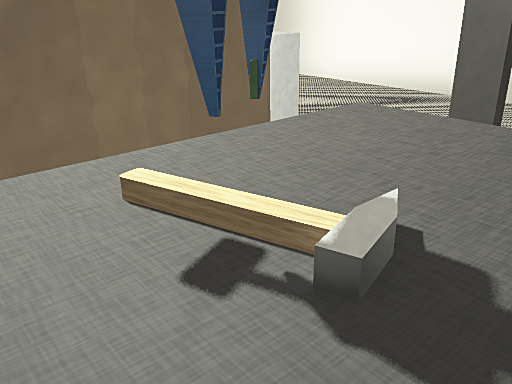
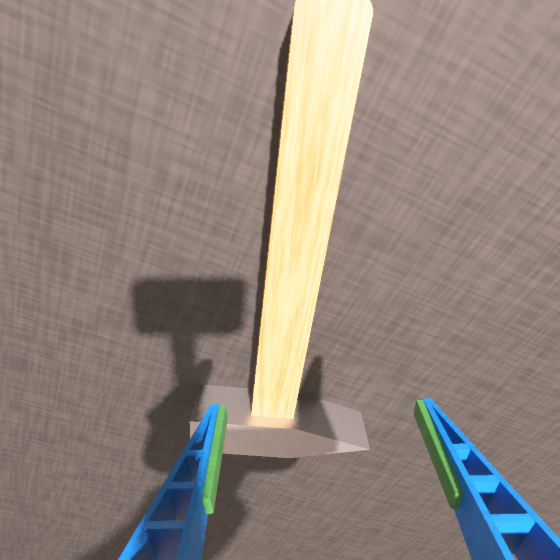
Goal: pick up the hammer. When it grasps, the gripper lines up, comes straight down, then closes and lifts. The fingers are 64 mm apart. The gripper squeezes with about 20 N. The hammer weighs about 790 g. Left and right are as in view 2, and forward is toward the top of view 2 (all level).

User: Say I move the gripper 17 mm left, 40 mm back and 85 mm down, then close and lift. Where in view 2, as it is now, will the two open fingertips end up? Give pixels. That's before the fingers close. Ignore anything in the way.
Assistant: (221, 340) and (327, 337)

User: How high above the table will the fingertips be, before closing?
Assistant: 12 mm

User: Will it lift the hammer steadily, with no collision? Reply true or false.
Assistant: false

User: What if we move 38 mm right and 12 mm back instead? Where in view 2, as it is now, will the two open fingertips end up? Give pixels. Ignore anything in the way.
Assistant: (334, 433) and (513, 429)

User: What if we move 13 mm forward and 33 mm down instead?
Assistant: (235, 322) and (393, 317)

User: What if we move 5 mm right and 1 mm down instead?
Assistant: (242, 408) and (428, 403)

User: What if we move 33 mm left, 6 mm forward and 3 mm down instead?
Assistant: (129, 390) and (316, 385)
